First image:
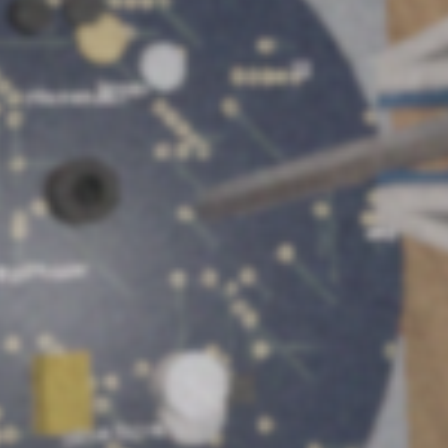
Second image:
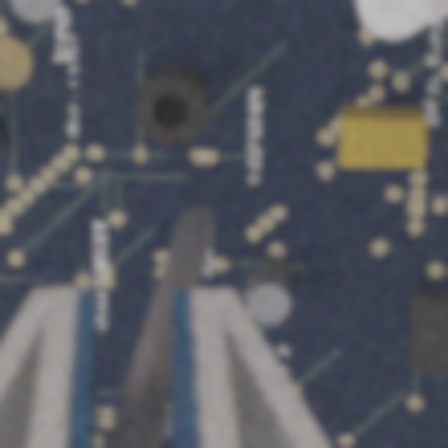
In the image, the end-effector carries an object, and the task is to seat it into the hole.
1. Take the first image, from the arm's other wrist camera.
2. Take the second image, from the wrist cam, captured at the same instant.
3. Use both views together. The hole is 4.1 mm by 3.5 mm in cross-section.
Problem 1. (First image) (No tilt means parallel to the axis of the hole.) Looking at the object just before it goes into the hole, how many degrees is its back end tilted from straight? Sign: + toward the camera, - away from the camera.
-2.3°

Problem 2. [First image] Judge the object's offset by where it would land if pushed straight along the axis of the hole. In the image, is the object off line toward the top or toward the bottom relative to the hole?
Toward the bottom

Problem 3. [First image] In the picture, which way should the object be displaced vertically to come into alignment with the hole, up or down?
Up

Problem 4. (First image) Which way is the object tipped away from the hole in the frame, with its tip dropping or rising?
dropping

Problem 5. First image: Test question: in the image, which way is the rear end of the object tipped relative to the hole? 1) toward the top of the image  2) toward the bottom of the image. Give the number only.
1

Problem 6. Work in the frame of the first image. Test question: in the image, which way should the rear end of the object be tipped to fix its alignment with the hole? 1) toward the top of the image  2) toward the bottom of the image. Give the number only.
2
